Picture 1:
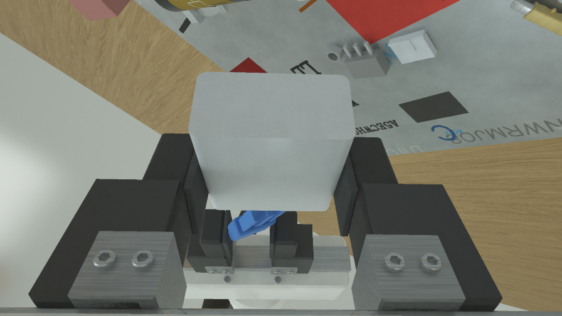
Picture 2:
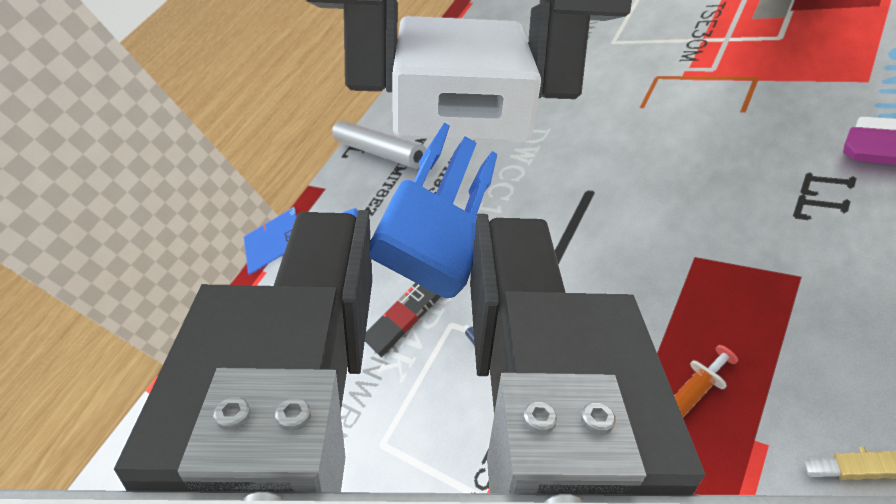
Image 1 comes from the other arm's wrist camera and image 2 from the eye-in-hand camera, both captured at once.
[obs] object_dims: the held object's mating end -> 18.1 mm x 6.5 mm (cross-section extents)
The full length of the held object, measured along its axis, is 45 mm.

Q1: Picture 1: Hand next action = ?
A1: Swing the held object's tail end 15.8° right and 9.2° towards the camera, pivoting on its tip. Turn it 24.7° counterclockwise, as seen from its tail end. Move the held object 0.2 cm right and 0.1 cm towards the camera. Then slide it straight in.
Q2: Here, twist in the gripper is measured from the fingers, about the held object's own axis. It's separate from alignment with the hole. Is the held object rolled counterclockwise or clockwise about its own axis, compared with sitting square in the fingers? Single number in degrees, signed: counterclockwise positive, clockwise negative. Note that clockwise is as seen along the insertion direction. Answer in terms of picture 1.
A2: -23.5
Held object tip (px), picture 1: (268, 208)
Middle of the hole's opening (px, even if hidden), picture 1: (275, 187)
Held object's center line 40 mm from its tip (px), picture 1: (248, 225)
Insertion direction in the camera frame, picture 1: [0.03, -0.52, -0.85]
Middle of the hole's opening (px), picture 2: (470, 105)
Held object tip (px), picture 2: (465, 146)
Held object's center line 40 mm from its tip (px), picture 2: (421, 254)
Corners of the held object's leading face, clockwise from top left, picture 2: (444, 122), (497, 154), (486, 169), (433, 139)
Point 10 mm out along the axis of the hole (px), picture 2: (472, 121)
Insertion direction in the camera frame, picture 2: [-0.02, -0.63, 0.78]
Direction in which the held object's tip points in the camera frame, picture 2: [0.26, -0.71, 0.66]
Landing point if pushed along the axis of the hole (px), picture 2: (462, 108)
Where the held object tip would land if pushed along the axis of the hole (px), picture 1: (269, 185)
